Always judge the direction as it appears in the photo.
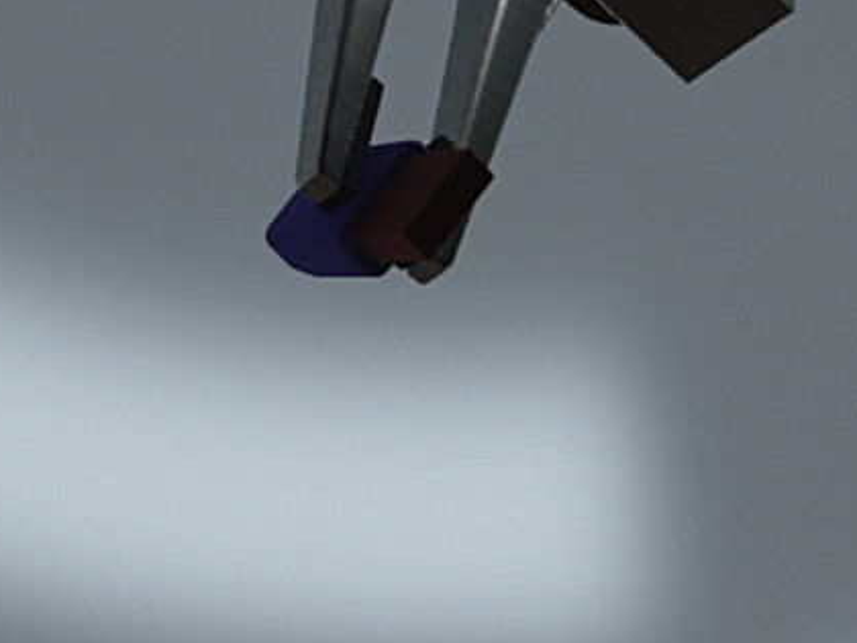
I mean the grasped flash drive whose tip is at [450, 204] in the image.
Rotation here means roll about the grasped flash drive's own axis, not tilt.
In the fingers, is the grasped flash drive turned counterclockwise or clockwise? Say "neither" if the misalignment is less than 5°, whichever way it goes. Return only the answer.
clockwise
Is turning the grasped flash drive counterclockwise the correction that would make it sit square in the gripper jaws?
yes
